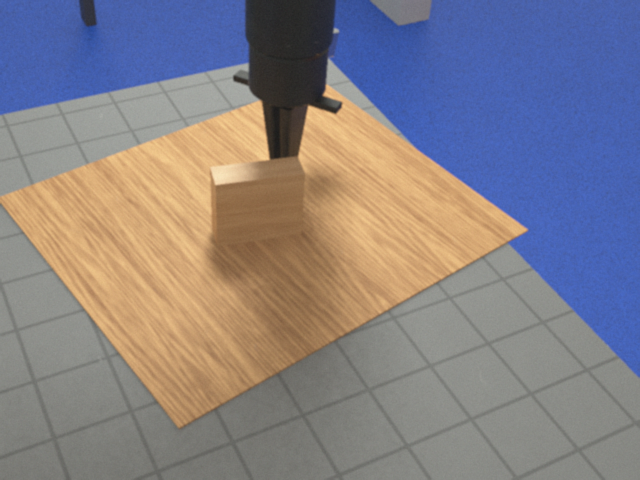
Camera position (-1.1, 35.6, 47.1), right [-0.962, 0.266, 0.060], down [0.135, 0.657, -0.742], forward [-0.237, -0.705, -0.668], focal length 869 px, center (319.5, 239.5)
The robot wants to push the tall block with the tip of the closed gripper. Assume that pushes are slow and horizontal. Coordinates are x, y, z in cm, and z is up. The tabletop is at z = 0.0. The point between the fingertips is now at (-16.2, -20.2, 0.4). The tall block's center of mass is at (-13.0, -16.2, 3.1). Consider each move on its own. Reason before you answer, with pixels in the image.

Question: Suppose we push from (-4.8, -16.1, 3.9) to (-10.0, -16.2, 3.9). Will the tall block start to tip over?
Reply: Center of mass: (257, 201)
Path: (151, 207) to (218, 198)
The push is 3.9 cm up, and the edge of the base is 3.5 cm past the center of mass.
Tipping takes table friction over about 0.9, and most tables have less.
Answer: No

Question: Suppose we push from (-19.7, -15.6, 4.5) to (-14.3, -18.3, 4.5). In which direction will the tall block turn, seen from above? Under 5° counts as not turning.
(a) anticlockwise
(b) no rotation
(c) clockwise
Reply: Center of mass: (257, 201)
Path: (341, 182) to (267, 169)
Looking along the push, its line passes 2.4 cm right of the center of mass.
Pushing on the right turns it counterclockwise.
Answer: a
